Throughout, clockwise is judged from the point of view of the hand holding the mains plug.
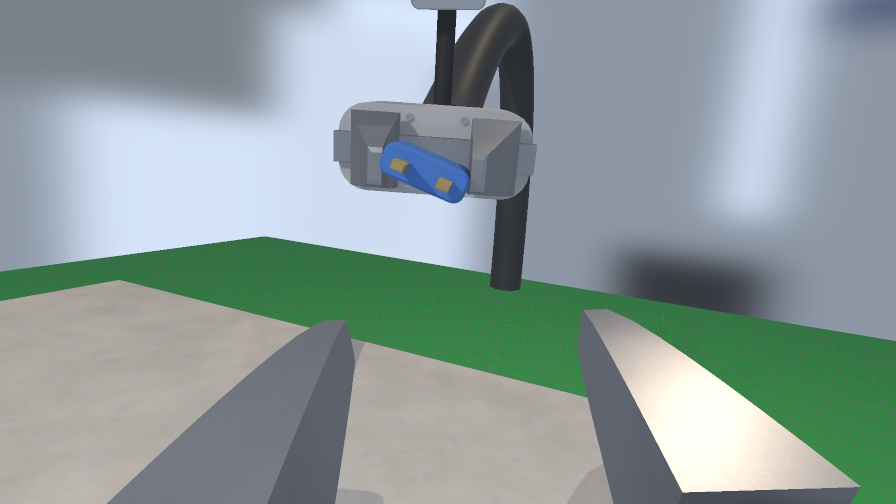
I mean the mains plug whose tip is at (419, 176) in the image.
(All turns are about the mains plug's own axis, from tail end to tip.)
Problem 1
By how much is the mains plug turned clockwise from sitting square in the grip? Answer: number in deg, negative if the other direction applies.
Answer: -19.4
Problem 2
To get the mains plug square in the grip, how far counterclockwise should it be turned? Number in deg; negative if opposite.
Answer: -19.4
